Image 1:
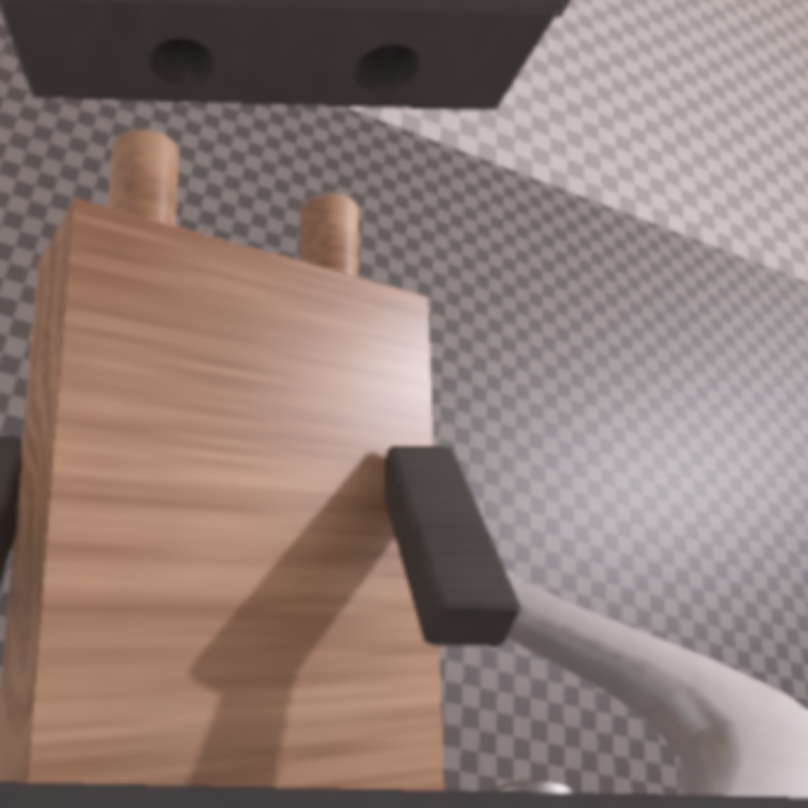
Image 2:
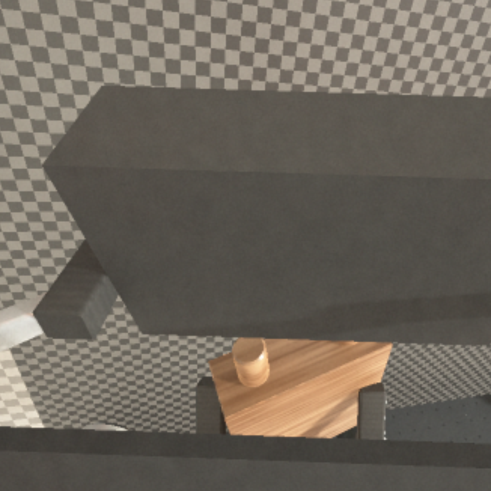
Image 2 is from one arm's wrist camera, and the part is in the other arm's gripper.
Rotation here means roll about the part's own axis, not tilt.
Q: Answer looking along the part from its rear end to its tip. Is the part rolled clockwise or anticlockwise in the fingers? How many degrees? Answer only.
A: Clockwise, 26 deg
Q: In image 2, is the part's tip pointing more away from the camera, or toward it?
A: Toward
